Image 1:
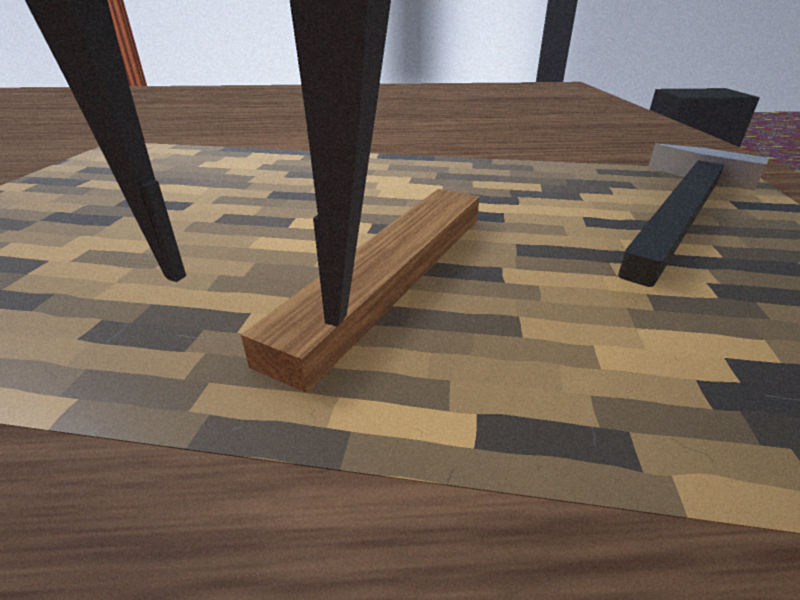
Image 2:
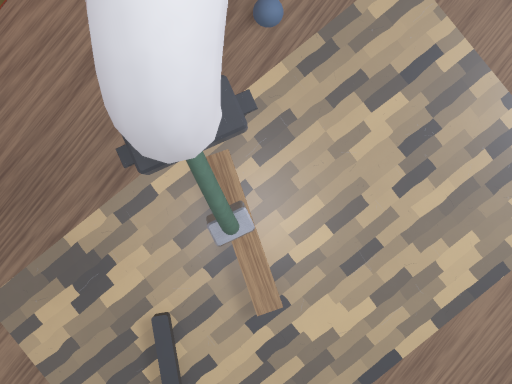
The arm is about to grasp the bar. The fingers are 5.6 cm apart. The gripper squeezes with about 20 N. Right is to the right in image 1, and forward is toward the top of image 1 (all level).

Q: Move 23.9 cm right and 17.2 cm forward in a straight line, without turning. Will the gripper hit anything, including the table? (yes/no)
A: no
